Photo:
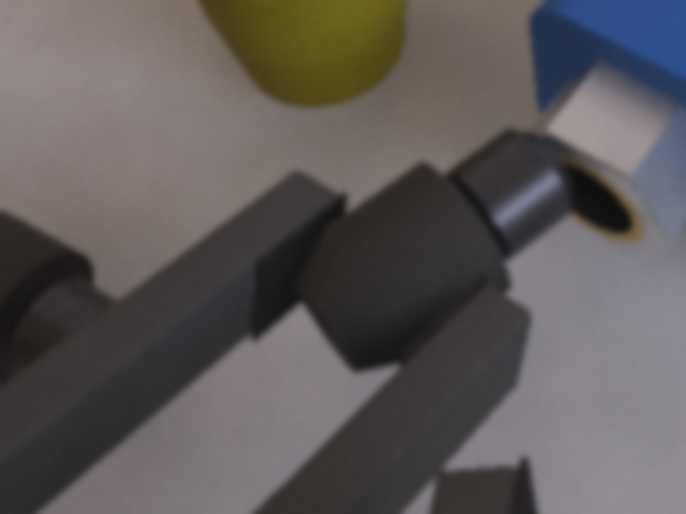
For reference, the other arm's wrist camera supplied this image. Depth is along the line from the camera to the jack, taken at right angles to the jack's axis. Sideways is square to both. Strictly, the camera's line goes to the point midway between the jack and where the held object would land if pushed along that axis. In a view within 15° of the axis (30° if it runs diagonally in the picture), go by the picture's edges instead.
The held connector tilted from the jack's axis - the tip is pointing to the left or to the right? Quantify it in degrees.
right, 16°
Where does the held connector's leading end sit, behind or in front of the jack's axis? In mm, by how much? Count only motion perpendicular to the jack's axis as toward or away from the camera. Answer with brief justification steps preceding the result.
Tip at x=549, y=163, jack at x=588, y=198
Gap along the axis ≈ 1.6 mm
Pushed straight in, it lands at x=556, y=154
Its miss has a component of 15.2 px toward the viewer
Scale that way ≈ 2.96 px/mm
Offset = 15.2 / 2.96 = 5.1 mm
Final answer: in front, 5.1 mm
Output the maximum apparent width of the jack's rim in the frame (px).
108 px
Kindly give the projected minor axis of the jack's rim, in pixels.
43 px
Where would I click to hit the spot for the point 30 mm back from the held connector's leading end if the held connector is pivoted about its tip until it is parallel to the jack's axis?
x=406, y=348
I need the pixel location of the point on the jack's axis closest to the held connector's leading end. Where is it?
x=581, y=206
